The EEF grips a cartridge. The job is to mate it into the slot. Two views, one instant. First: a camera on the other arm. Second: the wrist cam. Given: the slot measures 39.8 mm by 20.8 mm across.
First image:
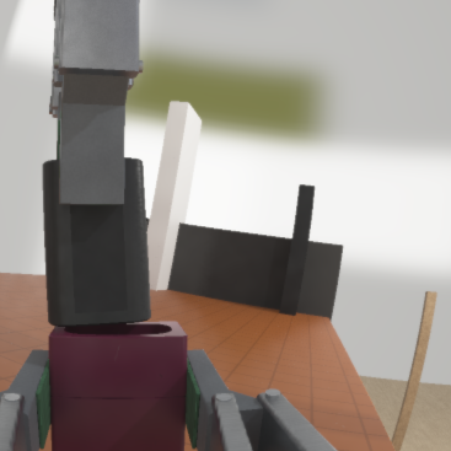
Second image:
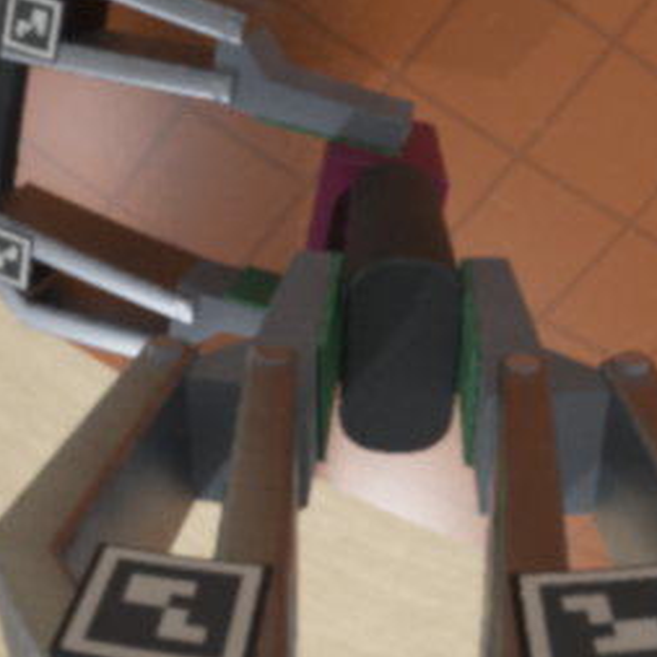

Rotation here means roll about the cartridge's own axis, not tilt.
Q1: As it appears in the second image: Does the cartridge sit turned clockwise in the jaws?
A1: Yes
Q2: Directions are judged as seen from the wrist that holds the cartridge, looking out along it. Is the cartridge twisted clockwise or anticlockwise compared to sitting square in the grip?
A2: Clockwise
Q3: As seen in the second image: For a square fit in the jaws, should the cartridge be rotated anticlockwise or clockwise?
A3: Anticlockwise
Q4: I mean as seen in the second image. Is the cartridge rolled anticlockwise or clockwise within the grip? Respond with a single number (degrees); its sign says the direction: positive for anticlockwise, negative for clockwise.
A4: -2
